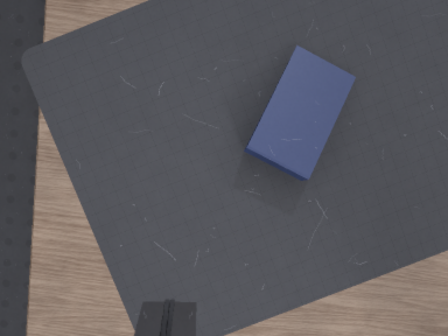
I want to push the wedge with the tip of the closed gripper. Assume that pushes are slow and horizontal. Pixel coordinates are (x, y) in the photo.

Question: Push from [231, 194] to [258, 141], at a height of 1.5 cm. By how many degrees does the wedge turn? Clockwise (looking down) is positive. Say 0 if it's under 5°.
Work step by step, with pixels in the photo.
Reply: In the photo, it goes mostly up.
The center of mass is at [294, 126].
The push's line passes left of the center of mass.
Pushing up, left of the center of mass, turns it clockwise.
Answer: 9
